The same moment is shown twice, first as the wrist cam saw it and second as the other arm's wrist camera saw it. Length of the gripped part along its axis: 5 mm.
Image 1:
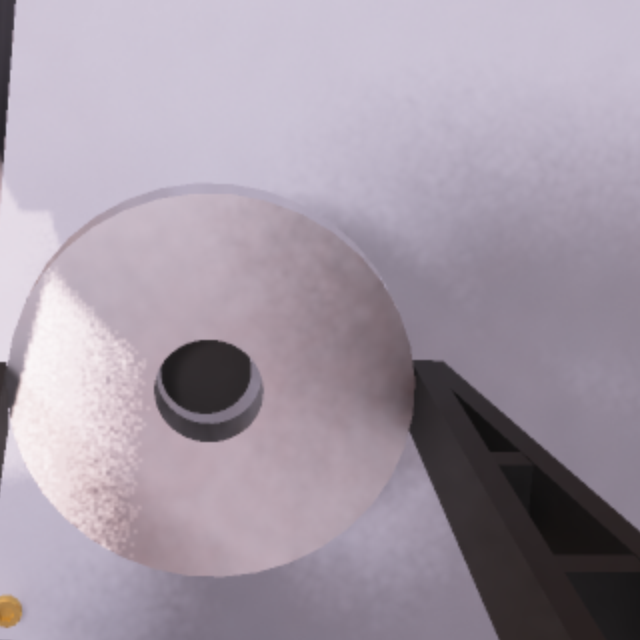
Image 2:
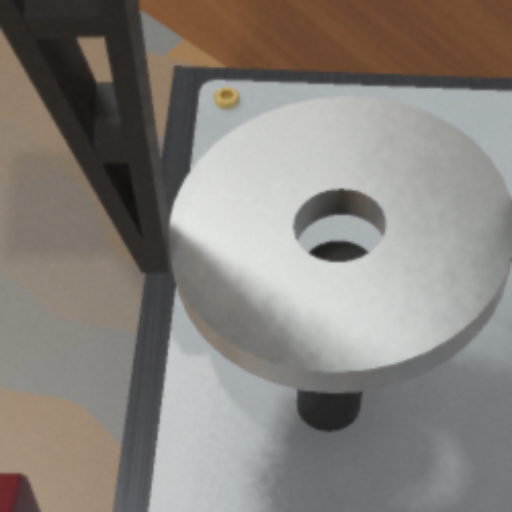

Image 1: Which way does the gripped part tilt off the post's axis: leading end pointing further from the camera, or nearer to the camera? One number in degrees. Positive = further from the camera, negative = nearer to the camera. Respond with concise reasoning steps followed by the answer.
If it were straight, the gripped part would be seen about 22° from end-on
It's seen about 21° from end-on
Its tail end leans 22 - 21 = 1° nearer to the camera, so its leading end points further from the camera
Answer: 1
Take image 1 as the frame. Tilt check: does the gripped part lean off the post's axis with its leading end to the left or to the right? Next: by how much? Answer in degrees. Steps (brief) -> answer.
Leading end at (208, 374)
10 mm back along its center line: (208, 407)
If it were straight, that would be at (215, 407)
The difference has a component of 6.3 px to the left
At about 9.27 px/mm, that's 6.3 / 9.27 = 0.7 mm
Its tail end leans asin(0.7 / 10) = 4° that way, so its leading end points to the right
Answer: Right, 4 degrees
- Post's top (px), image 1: (206, 371)
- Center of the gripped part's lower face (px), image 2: (340, 250)
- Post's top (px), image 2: (339, 271)
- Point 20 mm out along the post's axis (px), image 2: (347, 169)
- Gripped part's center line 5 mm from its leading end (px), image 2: (339, 226)
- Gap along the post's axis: 3.3 mm
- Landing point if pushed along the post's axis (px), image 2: (339, 265)
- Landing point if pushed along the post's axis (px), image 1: (206, 363)
